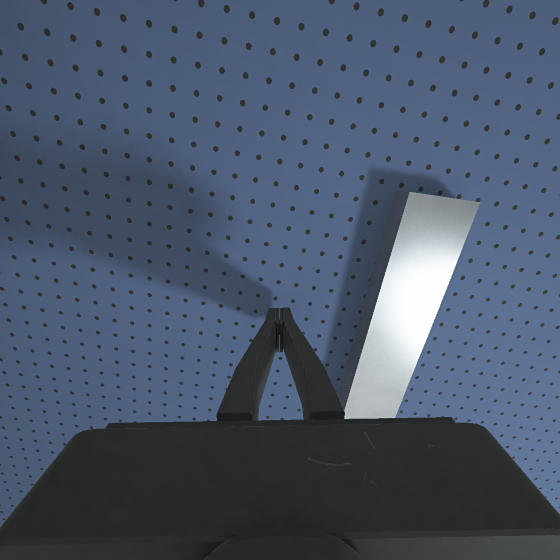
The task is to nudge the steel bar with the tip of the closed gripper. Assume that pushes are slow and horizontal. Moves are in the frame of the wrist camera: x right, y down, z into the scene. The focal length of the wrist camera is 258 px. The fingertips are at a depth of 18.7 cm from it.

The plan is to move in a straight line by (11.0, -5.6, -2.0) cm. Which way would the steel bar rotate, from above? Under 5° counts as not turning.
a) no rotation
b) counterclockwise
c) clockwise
c

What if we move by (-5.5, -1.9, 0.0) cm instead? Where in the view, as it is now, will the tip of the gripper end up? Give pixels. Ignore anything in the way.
(203, 296)
